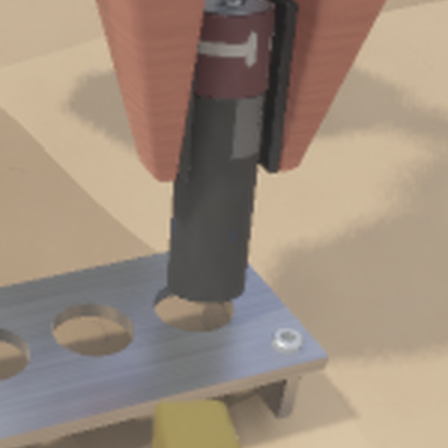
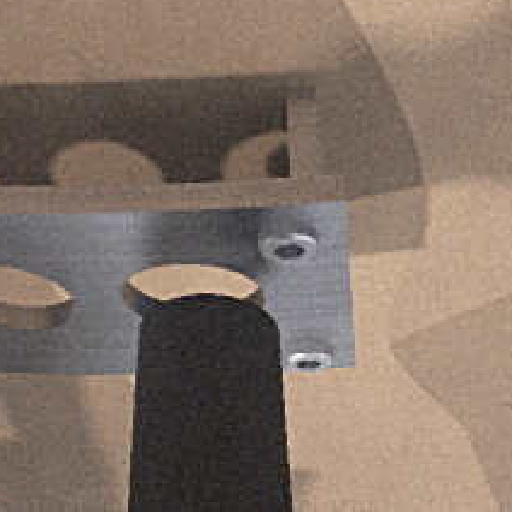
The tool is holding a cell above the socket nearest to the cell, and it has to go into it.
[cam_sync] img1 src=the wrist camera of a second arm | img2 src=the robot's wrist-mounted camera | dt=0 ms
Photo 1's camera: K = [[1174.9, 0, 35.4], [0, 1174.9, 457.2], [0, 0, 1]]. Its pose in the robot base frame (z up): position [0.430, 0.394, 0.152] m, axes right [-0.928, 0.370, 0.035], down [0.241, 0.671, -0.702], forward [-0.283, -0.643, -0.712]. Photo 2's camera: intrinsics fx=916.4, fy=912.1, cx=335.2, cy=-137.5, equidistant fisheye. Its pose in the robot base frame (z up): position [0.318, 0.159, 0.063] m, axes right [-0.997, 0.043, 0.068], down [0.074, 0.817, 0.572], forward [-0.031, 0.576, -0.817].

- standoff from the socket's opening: 4.1 mm
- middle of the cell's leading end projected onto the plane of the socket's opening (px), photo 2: (209, 299)
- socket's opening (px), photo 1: (193, 306)
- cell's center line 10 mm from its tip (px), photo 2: (209, 413)
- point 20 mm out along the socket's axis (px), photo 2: (190, 476)

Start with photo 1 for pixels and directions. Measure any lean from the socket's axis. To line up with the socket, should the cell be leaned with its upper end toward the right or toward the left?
Its upper end should be leaned toward the right.

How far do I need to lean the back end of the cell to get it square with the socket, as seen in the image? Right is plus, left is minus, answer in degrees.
4°

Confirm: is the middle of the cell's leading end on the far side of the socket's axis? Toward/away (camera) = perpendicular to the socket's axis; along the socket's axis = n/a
yes
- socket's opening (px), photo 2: (193, 298)
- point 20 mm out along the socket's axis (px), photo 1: (208, 215)
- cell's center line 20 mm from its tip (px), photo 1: (214, 183)
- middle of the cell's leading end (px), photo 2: (209, 333)
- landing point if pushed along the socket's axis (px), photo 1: (202, 305)
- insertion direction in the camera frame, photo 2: [-0.07, -0.57, 0.82]
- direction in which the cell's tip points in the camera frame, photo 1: [0.00, 0.82, 0.57]
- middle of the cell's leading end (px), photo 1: (205, 287)

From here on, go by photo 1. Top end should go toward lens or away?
toward

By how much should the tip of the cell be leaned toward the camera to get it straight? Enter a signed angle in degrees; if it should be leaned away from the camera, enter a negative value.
-10°
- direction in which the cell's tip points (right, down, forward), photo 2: [-0.10, -0.40, 0.91]
